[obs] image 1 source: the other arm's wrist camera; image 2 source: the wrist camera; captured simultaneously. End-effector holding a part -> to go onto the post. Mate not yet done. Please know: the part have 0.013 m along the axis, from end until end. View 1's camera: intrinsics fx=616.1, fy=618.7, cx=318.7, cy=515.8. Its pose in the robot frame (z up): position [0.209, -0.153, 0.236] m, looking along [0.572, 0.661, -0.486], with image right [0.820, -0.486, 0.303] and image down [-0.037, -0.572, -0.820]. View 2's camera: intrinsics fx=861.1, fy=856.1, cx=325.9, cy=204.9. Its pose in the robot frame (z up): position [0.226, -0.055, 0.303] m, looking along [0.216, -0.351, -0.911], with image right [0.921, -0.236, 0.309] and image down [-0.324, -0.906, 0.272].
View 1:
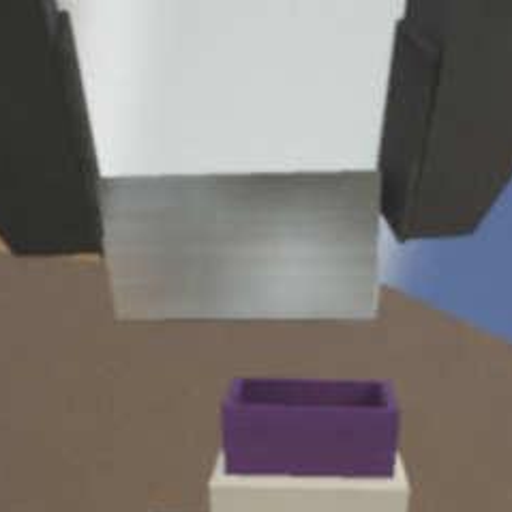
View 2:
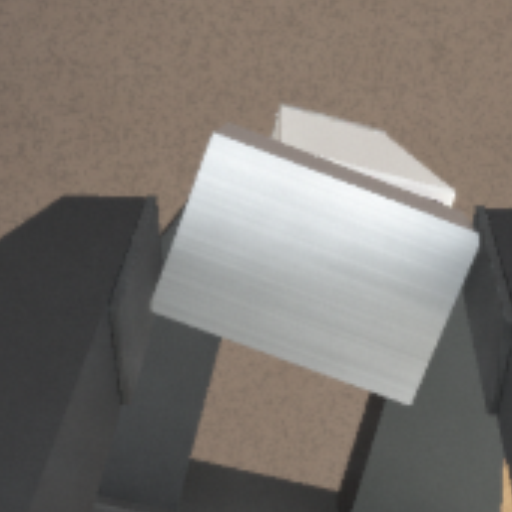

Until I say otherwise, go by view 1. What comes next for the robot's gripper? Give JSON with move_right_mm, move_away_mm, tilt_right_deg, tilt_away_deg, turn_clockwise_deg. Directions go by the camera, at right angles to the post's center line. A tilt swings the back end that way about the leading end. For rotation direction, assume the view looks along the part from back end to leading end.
{"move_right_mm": 5.9, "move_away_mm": -0.5, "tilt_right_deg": 3, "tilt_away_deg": 0, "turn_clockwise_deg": -6}
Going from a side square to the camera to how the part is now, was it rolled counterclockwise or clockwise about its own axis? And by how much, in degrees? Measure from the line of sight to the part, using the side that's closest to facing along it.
11 degrees clockwise
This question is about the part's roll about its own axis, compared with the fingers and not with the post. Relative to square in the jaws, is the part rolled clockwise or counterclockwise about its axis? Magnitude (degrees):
19 degrees clockwise
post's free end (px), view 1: (311, 392)
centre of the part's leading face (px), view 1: (259, 305)
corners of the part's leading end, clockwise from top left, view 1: (117, 321), (170, 292), (378, 291), (375, 321)
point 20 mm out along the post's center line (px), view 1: (314, 205)
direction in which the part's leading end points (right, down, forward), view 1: [0.02, 0.87, 0.49]
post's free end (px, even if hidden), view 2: (360, 238)
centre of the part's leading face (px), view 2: (315, 243)
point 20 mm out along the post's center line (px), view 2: (378, 283)
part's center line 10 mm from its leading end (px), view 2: (314, 265)
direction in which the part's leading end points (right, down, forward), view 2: [-0.01, -0.17, 0.99]
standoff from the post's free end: 9.8 mm
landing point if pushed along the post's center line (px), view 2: (312, 224)
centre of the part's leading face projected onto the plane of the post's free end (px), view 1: (261, 390)
